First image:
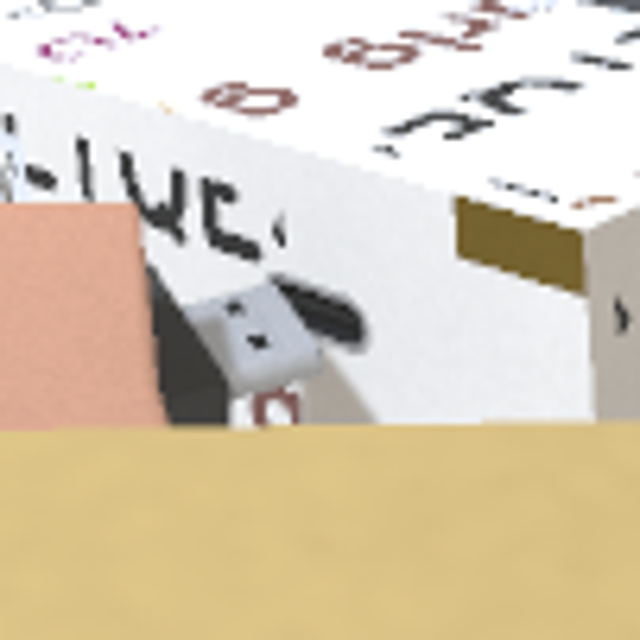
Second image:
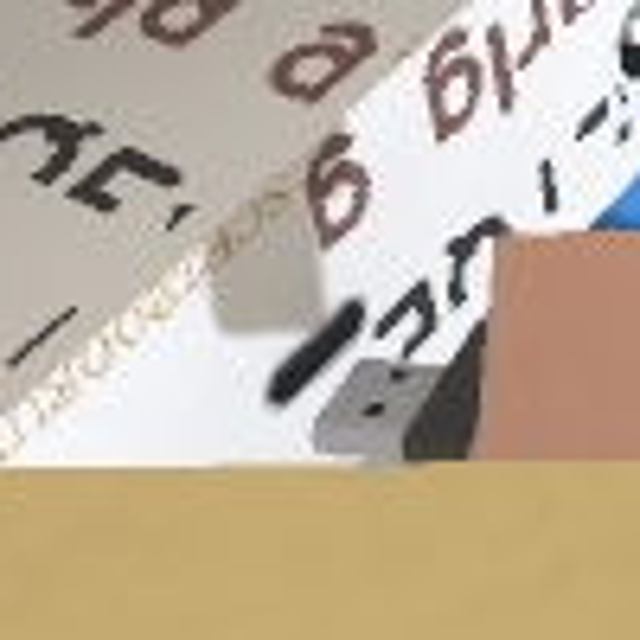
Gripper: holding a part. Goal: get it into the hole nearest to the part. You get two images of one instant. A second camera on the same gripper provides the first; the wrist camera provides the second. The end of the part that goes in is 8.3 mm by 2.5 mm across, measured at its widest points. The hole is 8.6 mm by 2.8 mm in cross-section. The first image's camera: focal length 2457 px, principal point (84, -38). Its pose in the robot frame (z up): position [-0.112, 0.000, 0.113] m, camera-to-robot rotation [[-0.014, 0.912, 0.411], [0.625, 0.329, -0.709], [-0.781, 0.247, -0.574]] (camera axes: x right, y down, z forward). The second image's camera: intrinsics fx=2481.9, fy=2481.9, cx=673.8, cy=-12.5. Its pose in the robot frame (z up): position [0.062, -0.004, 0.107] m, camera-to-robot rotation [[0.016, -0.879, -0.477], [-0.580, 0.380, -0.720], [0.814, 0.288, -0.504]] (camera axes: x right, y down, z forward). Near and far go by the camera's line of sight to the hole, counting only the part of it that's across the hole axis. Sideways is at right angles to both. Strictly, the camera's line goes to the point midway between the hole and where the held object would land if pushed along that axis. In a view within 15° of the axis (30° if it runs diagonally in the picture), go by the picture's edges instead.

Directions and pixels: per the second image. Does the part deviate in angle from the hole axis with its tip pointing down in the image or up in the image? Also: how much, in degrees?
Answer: 18° down

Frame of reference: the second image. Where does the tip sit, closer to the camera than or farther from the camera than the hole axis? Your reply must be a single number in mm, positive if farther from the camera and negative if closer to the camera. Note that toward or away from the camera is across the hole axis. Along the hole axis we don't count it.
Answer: -0.4

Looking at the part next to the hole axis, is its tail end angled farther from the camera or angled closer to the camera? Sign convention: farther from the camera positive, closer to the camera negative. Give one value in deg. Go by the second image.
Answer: 9

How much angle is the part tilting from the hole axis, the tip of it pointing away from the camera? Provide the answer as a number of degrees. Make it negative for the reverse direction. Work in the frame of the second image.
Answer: -9

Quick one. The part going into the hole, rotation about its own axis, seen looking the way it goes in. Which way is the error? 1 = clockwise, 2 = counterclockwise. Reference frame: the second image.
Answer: 1

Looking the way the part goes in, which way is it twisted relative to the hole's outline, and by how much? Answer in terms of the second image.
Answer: Clockwise, 13°
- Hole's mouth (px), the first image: (315, 312)
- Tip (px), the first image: (298, 327)
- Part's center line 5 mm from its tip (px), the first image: (221, 348)
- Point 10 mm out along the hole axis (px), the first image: (193, 367)
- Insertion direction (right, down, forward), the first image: [0.78, -0.25, 0.57]
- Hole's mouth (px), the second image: (317, 352)
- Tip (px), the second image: (338, 404)
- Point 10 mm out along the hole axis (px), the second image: (442, 413)
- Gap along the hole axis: 3.4 mm
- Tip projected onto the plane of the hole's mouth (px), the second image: (296, 383)
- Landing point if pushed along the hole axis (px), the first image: (338, 309)
